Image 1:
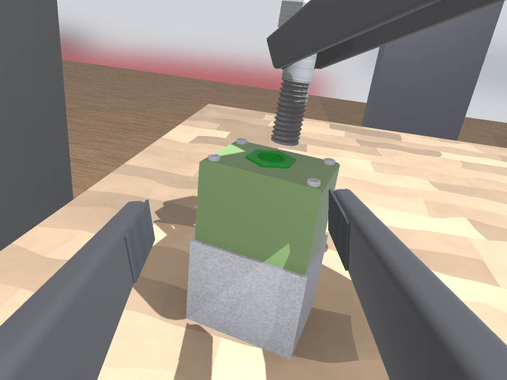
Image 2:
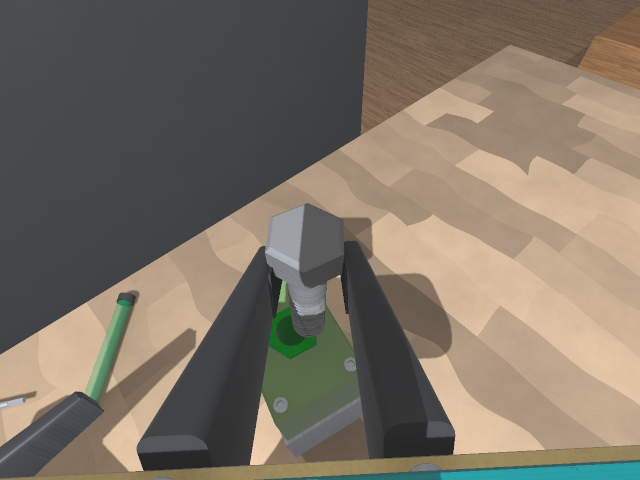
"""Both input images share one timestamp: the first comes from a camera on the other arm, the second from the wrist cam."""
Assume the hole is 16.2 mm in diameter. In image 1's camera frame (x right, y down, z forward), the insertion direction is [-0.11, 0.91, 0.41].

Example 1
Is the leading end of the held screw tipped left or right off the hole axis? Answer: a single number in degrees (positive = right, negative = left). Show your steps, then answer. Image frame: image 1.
Leading end at [284, 141]
30 mm back along its center line: [295, 86]
If it were straight, that would be at [292, 86]
The difference has a component of 2.2 px right
At about 1.93 px/mm, that's 2.2 / 1.93 = 1.1 mm
Its upper end leans asin(1.1 / 30) = 2° that way, so its leading end points left
Answer: -2

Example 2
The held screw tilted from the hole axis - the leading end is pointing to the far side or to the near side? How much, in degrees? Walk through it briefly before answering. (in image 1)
If it were straight, the held screw would be seen about 74° from end-on
It's seen about 76° from end-on
Its upper end leans 76 - 74 = 2° to the far side, so its leading end points to the near side
Answer: Near side, 2°

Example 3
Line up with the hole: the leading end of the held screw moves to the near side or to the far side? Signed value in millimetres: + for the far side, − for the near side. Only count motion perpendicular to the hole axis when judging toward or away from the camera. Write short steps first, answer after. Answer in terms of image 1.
Image 1: leading end at [284, 141], hole at [271, 157]
Image 2: leading end at [308, 322], hole at [292, 329]
Let g be the gap along the axis, d the offset away from image 1's camera, and s the offset to the right in image 1
s ≈ 5.9 mm
In image 1 it looks 9.4 mm out along the axis: 0.95 g + 0.32 d = 9.4
In image 2 it looks 8.5 mm across the axis (right is positive): 0.88 d + 0.47 s = 8.5
Solving: g = 7.7 mm, d = 6.5 mm
Answer: -6.5

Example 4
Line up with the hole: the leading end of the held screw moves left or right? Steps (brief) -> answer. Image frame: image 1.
Leading end at [284, 141], hole at [271, 157]
Gap along the axis ≈ 7.7 mm
Pushed straight in, it lands at [282, 155]
Its miss has a component of 10.8 px right
Scale that way ≈ 1.82 px/mm
Offset = 10.8 / 1.82 = 5.9 mm
Answer: Left
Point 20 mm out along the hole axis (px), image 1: [276, 121]
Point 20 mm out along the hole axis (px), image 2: [287, 312]
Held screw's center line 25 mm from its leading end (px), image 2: [307, 298]
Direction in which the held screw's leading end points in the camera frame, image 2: [-0.01, 0.60, 0.80]
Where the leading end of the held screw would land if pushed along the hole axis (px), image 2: [309, 329]

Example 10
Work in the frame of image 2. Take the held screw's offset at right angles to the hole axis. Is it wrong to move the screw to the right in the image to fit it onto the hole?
Yes

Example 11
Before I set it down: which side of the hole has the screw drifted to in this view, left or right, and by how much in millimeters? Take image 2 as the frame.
Right, 8.6 millimeters
